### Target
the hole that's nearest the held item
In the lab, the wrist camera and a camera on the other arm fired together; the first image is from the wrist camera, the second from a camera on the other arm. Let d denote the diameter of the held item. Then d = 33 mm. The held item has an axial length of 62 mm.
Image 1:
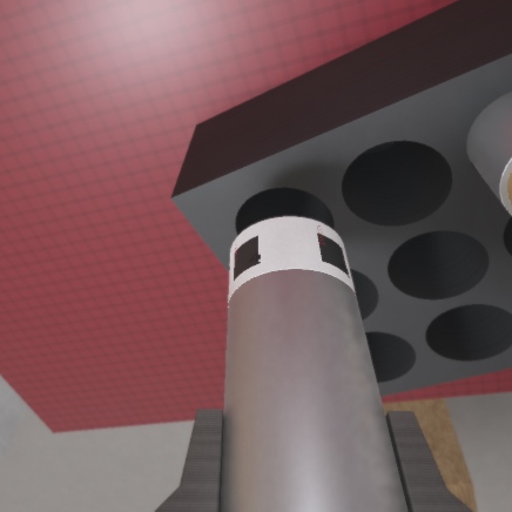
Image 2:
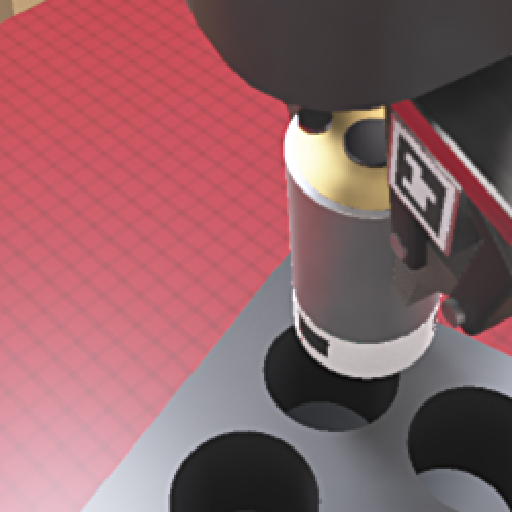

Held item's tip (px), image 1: [287, 254]
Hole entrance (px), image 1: [284, 226]
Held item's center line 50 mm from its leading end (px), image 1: [310, 492]
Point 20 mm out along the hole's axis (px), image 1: [285, 276]
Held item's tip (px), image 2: [364, 314]
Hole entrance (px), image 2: [331, 371]
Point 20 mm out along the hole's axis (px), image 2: [336, 322]
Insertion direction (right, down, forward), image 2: [-0.01, 0.68, 0.73]
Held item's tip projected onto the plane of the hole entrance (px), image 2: [358, 359]
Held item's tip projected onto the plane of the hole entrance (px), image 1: [285, 209]

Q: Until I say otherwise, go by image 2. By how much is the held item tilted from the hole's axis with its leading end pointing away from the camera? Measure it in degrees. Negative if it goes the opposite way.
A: 7

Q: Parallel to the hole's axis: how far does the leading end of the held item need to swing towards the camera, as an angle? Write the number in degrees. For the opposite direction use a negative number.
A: 7

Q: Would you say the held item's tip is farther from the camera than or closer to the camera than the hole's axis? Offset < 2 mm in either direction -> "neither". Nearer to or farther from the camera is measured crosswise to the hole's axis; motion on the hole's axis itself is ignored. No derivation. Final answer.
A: Farther

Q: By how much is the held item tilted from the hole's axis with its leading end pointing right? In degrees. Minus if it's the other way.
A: 3

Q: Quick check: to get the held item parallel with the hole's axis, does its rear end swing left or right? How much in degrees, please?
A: Right, 3°

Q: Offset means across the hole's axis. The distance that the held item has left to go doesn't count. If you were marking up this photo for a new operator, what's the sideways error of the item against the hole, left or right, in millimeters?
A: Right, 6 mm

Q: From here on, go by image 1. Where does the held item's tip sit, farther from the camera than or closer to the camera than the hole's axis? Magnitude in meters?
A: Closer, 0.008 m

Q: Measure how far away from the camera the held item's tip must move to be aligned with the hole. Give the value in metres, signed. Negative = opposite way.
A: 0.008
